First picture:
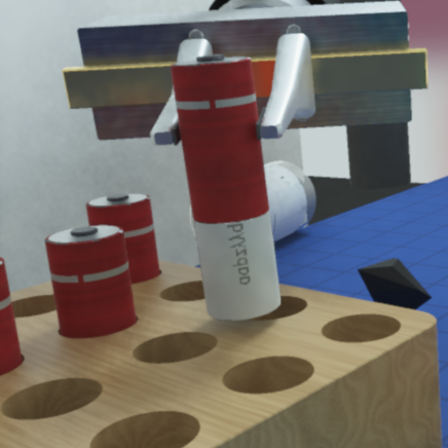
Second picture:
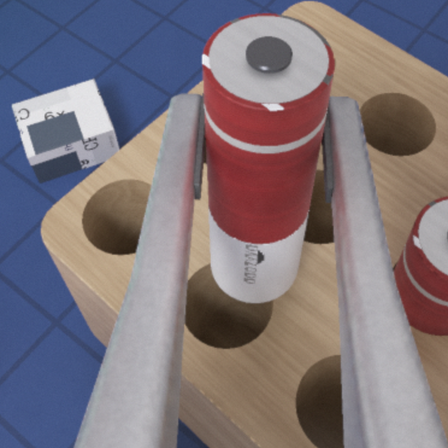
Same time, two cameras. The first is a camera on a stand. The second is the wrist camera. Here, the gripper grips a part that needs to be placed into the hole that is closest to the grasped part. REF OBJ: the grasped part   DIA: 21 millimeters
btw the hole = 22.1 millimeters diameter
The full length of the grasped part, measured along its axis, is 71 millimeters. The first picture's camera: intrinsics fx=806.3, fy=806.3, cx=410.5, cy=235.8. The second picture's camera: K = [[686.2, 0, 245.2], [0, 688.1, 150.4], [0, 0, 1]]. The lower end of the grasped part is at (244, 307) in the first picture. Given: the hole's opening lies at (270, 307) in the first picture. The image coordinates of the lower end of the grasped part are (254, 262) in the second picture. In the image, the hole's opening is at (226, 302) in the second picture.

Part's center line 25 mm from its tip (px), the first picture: (233, 224)
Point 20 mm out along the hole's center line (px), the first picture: (264, 243)
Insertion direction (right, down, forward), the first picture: [0.05, 0.97, 0.25]
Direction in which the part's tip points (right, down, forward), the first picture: [0.07, 0.96, 0.29]
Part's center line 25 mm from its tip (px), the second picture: (258, 207)
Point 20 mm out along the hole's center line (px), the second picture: (224, 267)
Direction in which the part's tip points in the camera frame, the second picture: [-0.02, 0.59, 0.81]
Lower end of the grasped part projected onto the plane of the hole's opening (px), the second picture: (254, 269)
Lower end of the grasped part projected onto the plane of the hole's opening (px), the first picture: (245, 319)

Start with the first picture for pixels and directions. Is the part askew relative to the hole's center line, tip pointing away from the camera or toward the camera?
Away

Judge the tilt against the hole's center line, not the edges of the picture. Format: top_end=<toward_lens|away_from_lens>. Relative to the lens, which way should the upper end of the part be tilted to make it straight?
top_end=away_from_lens

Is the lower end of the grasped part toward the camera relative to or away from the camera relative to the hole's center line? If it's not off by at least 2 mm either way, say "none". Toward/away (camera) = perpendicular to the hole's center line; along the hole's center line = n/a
Toward

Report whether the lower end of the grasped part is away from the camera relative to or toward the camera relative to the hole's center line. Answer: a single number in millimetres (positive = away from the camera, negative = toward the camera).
-7.8

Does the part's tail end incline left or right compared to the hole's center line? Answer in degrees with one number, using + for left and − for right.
1

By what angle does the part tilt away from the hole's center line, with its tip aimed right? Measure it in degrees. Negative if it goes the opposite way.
1
